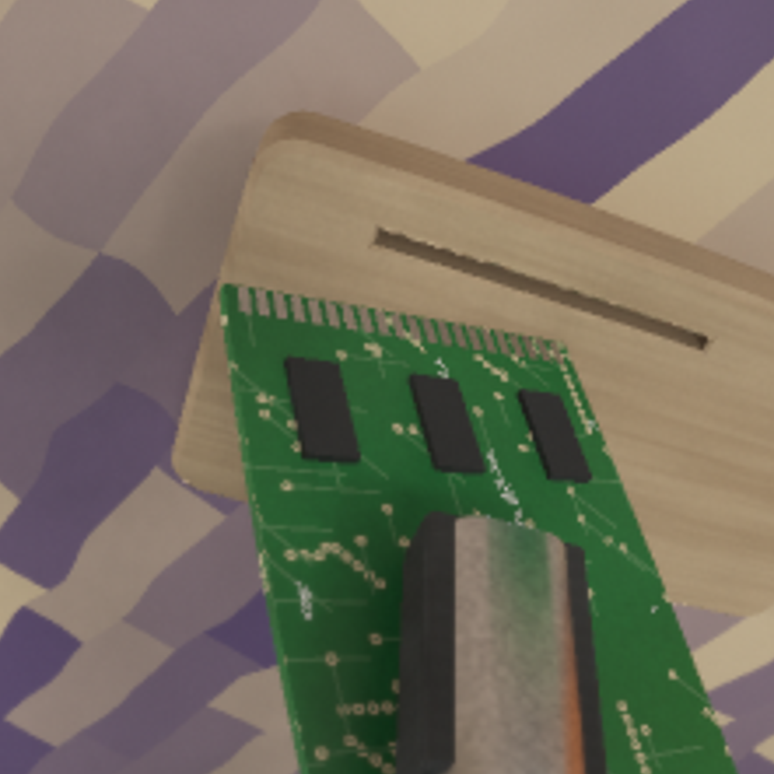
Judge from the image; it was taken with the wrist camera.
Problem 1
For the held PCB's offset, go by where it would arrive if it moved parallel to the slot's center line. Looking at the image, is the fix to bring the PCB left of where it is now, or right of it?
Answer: The fix is to bring it right.
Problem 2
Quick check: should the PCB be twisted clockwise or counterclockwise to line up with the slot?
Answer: counterclockwise
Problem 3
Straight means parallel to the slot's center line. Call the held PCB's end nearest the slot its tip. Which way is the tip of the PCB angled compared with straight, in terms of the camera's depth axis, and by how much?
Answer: Toward the camera, 18.6°
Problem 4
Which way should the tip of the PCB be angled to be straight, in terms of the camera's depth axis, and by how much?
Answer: Away from the camera, 18.6°
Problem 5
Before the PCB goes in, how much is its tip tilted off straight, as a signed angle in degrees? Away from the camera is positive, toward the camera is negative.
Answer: -18.6°
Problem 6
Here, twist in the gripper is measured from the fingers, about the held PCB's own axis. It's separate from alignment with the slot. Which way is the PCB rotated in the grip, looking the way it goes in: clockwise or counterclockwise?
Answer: clockwise
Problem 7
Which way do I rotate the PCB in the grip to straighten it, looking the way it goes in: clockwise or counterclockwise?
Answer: counterclockwise
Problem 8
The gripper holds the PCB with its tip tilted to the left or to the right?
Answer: The tip is tilted to the left.
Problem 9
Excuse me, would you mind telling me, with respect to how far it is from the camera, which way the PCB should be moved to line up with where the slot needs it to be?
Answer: Farther from the camera
